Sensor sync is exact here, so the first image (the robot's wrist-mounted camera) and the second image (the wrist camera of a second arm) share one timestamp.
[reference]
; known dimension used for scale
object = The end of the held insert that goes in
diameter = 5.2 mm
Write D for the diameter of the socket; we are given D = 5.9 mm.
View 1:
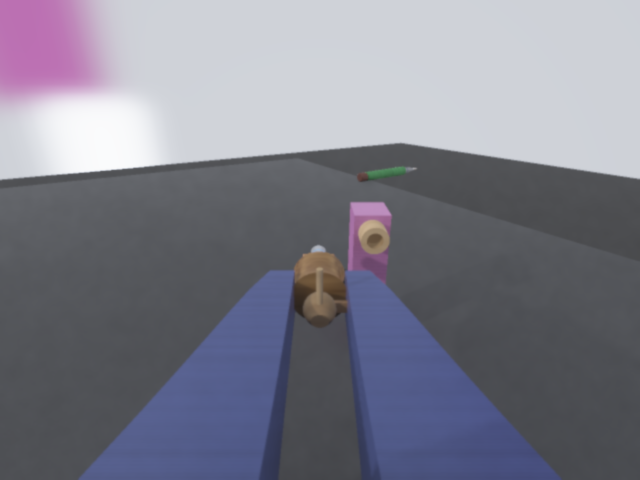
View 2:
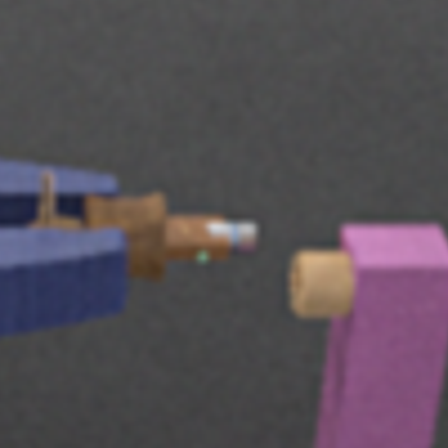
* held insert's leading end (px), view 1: [318, 252]
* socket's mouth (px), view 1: [375, 241]
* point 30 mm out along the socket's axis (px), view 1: [392, 284]
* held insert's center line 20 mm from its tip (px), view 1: [319, 281]
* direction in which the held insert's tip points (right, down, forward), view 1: [-0.01, -0.39, 0.92]
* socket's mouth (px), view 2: [298, 283]
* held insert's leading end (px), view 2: [253, 238]
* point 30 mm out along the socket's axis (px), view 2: [113, 284]
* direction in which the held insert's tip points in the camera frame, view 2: [1.00, -0.01, 0.00]
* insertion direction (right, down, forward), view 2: [1.00, -0.01, -0.01]
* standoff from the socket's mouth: 4.2 mm
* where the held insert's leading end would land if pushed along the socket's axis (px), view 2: [276, 238]
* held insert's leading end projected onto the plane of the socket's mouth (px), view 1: [318, 247]
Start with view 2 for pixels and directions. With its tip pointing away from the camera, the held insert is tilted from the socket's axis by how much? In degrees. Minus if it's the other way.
1
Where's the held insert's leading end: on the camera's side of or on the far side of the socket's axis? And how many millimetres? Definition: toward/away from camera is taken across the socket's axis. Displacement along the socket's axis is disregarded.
18.7 mm to the far side
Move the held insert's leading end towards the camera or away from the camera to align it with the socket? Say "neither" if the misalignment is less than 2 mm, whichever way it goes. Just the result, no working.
towards
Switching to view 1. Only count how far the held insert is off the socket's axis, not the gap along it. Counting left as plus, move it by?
-20.1 mm
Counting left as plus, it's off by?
20.1 mm
